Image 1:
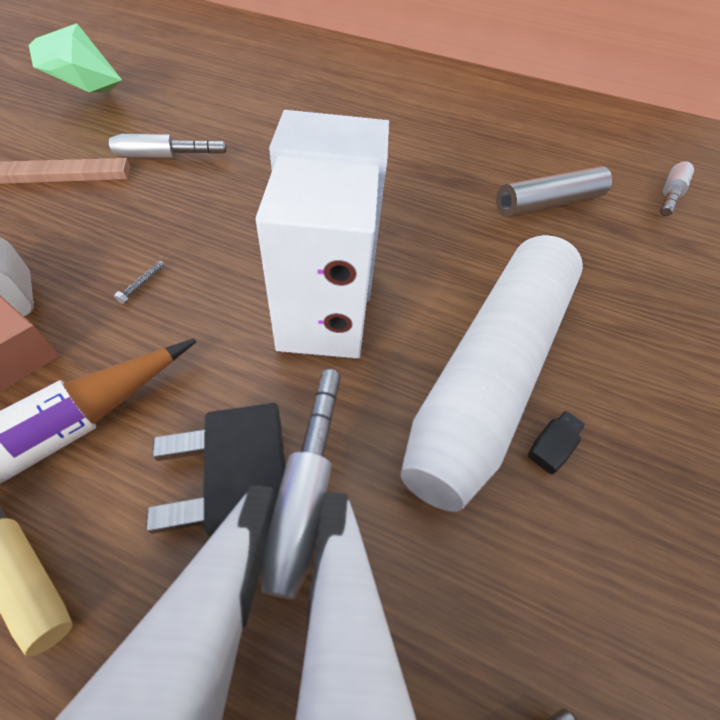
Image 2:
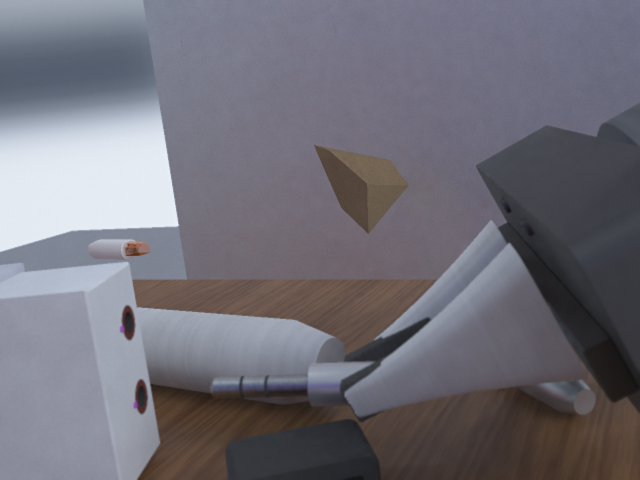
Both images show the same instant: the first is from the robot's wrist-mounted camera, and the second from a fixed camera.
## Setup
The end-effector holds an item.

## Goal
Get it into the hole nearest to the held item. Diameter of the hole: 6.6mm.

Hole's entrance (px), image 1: [337, 323]
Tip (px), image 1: [331, 373]
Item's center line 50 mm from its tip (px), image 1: [292, 537]
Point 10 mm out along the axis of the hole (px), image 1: [335, 345]
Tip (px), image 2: [213, 387]
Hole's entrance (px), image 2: [141, 396]
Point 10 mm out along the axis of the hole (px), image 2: [173, 394]
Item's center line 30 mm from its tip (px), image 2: [312, 384]
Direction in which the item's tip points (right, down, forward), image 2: [-0.98, 0.07, 0.20]
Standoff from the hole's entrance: 22 mm
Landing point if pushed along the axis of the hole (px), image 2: [140, 393]
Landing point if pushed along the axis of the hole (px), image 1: [337, 321]
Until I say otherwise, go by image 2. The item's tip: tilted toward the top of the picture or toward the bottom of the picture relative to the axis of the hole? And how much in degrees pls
Up, 3°
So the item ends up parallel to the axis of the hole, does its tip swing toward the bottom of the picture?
Yes
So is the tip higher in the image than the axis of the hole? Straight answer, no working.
Yes
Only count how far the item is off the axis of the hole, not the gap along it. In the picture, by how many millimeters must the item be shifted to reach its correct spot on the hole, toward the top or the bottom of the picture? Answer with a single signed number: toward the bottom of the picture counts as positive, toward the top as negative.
+1 mm
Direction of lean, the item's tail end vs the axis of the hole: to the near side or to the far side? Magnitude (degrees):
Near side, 5°
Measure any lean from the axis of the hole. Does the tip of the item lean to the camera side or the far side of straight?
It leans to the far side, by 5°.
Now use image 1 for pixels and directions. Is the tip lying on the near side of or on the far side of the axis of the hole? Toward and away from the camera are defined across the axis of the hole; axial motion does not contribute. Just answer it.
Near side
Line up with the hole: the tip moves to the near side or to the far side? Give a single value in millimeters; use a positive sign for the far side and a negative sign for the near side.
1
